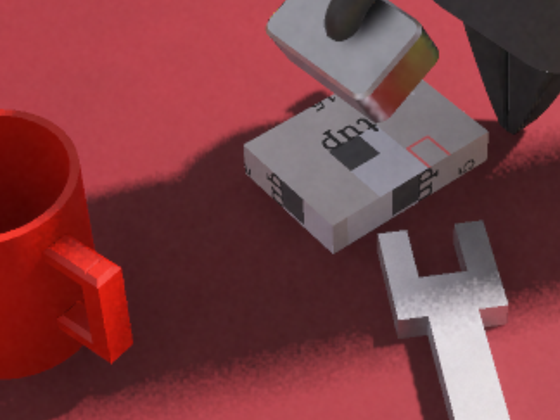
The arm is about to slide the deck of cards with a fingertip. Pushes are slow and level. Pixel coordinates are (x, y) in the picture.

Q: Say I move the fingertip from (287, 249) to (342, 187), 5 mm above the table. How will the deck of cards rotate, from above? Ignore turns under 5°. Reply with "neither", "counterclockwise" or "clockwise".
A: neither
